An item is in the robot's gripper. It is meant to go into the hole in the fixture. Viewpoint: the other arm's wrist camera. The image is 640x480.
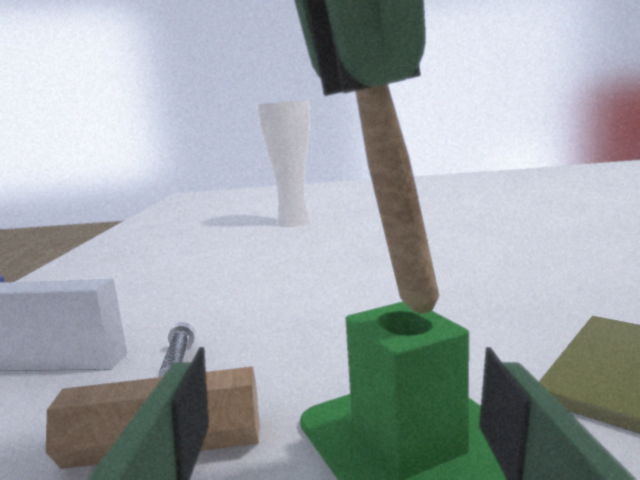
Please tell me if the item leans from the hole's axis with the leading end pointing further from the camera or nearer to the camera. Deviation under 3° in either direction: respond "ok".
Further

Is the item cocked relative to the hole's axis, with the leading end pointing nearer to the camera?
No

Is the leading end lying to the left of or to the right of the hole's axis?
Right

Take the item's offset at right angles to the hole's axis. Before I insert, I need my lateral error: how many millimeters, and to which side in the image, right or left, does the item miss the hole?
5.3 mm, right

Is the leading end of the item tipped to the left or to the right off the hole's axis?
Right
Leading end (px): (421, 307)
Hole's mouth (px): (403, 322)
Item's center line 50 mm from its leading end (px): (383, 142)
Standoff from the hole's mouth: 4.5 mm
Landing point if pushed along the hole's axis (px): (422, 321)
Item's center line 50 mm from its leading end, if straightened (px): (418, 135)
